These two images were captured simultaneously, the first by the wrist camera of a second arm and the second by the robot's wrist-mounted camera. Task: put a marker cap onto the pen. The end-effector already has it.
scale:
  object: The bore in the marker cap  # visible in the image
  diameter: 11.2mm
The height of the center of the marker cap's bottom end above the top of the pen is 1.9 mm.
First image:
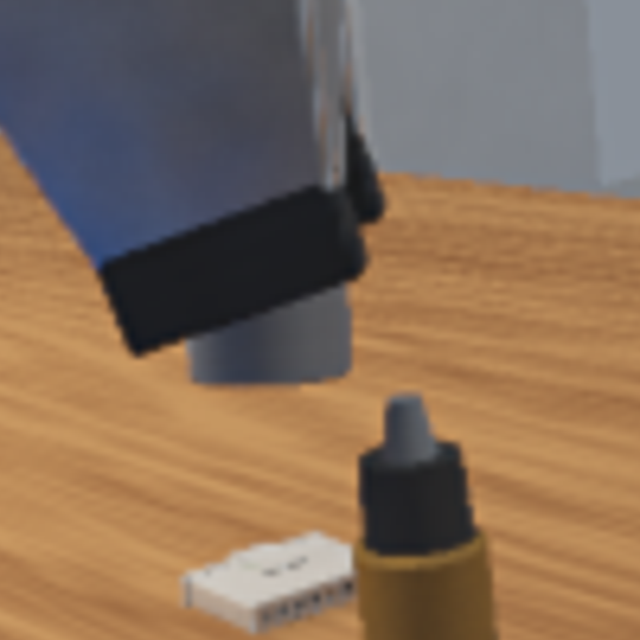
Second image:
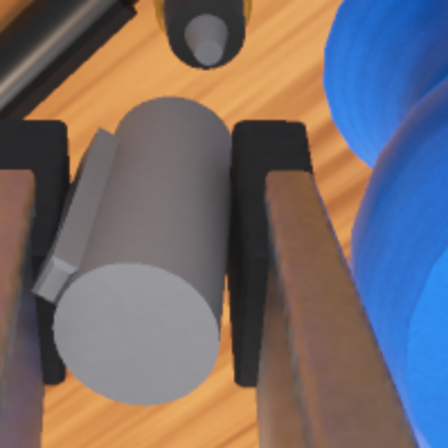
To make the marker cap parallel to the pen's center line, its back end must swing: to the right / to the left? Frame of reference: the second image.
Right
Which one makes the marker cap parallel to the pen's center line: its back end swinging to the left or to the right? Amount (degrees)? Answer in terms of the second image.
Right, 6°
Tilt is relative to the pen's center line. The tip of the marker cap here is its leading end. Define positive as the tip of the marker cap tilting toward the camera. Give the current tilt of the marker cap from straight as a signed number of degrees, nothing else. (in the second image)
-4
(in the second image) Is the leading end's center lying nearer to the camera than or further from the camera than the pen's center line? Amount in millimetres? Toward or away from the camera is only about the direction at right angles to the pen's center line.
Further, 11.1 mm
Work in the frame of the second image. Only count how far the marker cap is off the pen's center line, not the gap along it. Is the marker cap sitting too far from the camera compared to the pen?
Yes
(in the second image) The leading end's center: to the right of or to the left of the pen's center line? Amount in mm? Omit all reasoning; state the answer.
Left, 4.7 mm
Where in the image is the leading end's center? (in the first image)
(270, 376)
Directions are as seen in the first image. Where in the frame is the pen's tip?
(403, 398)
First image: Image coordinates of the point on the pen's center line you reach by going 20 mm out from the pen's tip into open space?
(380, 160)
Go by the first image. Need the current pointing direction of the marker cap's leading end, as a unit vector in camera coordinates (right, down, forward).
[0.02, 0.98, 0.21]
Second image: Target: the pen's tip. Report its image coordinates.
(208, 53)
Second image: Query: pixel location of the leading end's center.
(173, 152)
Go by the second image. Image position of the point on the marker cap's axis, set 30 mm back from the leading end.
(140, 311)
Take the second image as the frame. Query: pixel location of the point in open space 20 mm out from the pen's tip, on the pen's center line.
(219, 145)
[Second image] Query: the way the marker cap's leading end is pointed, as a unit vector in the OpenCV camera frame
[0.15, -0.33, 0.93]
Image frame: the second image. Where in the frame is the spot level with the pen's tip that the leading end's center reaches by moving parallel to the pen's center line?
(173, 144)
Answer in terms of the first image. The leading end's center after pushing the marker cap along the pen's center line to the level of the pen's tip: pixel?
(273, 398)
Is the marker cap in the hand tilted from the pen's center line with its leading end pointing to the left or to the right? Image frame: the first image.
Left
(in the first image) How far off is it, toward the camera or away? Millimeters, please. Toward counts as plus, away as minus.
-5.0 mm
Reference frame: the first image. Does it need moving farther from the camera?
No.
